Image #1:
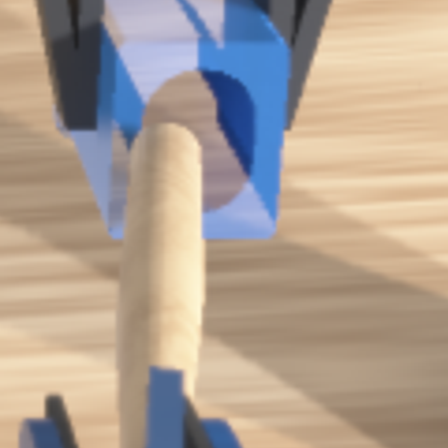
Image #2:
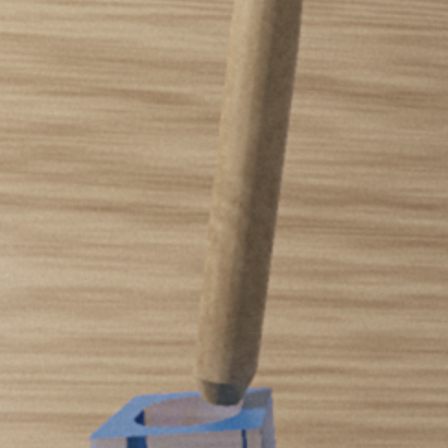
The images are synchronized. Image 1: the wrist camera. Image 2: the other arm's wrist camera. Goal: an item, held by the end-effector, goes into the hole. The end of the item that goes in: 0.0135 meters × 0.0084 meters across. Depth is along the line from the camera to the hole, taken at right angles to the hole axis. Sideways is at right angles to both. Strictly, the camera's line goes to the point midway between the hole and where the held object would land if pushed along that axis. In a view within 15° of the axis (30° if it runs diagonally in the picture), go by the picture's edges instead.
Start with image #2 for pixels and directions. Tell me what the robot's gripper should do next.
Tilt the item's back end 10.5° to the left and 6.9° further from the camera, pivoting on its leading end. Move the item 4.6 mm to the left. Then slide it straight in.
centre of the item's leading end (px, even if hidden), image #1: (164, 165)
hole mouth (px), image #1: (197, 142)
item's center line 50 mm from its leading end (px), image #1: (159, 313)
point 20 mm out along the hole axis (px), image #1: (233, 208)
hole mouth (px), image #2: (190, 409)
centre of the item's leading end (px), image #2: (222, 397)
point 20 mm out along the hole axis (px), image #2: (178, 265)
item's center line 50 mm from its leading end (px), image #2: (267, 27)
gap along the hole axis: 1.0 mm
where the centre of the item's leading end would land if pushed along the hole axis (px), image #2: (223, 403)
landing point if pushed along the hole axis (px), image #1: (162, 162)
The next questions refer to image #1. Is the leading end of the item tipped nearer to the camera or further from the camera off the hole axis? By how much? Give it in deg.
further, 9.9°
